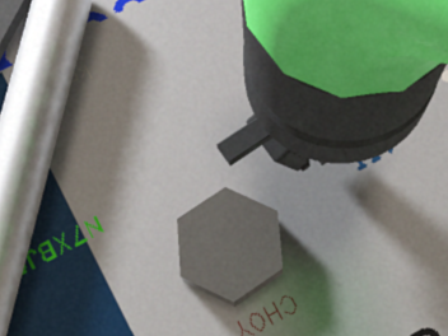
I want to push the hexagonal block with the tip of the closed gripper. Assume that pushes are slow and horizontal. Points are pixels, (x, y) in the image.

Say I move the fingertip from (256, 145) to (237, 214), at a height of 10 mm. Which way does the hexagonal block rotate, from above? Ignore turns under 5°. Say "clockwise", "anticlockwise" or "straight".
straight
